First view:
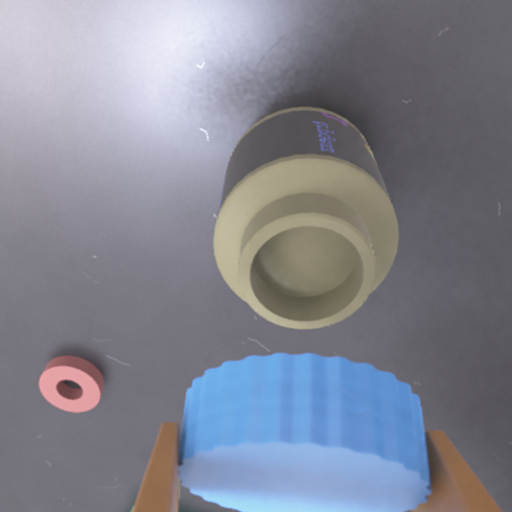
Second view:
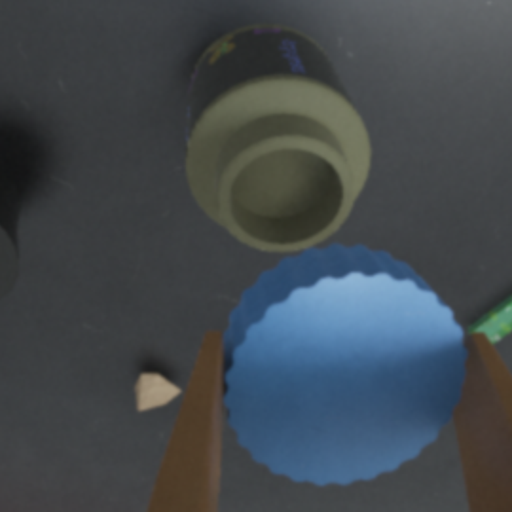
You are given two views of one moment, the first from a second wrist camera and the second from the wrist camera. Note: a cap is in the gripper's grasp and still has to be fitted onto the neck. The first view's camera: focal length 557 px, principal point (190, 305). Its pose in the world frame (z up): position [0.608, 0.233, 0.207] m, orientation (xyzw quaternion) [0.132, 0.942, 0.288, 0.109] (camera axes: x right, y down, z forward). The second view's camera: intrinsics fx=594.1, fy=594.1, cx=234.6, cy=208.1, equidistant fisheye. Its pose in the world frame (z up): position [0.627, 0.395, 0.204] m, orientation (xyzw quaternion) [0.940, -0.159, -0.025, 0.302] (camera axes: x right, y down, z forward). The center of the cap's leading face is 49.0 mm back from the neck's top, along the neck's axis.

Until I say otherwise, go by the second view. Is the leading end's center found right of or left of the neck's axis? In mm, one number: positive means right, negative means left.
3
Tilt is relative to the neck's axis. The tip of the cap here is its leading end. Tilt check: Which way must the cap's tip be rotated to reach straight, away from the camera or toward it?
The tip must be rotated 19.9° toward the camera.
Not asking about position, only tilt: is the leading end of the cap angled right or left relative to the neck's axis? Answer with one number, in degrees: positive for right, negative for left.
-4.8
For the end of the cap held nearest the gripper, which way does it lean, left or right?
right
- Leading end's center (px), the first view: (298, 409)
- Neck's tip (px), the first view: (305, 276)
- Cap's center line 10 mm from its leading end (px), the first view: (298, 462)
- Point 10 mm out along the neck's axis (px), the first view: (307, 298)
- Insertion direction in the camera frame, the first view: [0.13, -0.57, 0.81]
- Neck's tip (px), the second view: (286, 199)
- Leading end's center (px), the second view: (333, 349)
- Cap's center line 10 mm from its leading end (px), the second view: (345, 376)
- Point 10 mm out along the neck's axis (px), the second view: (291, 222)
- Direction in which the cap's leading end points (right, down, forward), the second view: [-0.05, -0.25, 0.97]
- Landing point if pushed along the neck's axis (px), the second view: (299, 202)
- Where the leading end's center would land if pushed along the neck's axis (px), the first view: (293, 272)
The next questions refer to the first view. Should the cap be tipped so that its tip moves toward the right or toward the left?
Its tip should move toward the left.
